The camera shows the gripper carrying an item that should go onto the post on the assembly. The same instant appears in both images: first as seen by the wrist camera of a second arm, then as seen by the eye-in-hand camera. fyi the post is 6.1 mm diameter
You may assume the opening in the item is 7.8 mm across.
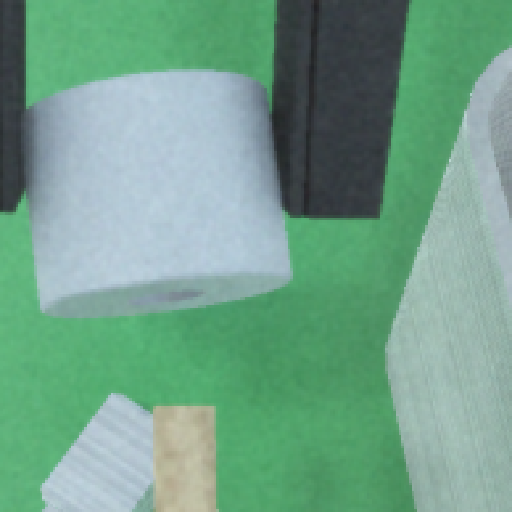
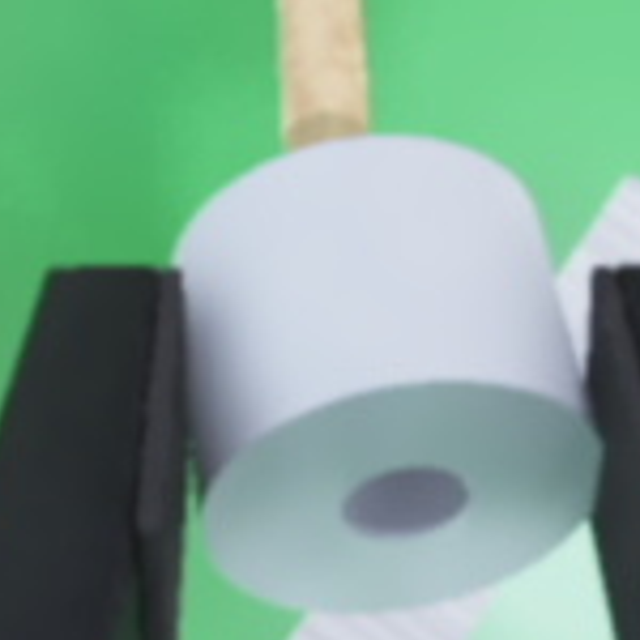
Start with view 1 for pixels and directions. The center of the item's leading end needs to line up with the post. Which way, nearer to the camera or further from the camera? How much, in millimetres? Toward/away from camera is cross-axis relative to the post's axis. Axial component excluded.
further, 0.1 mm
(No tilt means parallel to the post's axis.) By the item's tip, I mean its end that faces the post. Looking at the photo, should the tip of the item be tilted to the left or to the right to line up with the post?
To the left.
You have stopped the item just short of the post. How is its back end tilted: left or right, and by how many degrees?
Left, 6°
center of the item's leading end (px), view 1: (166, 297)
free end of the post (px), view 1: (183, 406)
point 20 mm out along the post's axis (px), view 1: (180, 201)
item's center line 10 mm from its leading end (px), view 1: (153, 196)
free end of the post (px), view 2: (325, 140)
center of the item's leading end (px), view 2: (355, 259)
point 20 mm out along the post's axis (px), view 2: (338, 378)
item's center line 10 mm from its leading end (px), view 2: (380, 384)
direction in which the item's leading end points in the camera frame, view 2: [-0.14, -0.65, 0.75]
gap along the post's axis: 10.6 mm
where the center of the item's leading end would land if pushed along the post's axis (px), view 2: (347, 140)
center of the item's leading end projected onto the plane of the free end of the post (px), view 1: (168, 406)
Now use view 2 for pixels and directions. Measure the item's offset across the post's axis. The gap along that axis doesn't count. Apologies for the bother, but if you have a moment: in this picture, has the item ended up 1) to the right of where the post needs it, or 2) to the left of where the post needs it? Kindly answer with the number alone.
1
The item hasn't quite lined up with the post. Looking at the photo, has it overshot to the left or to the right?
It has overshot to the right.
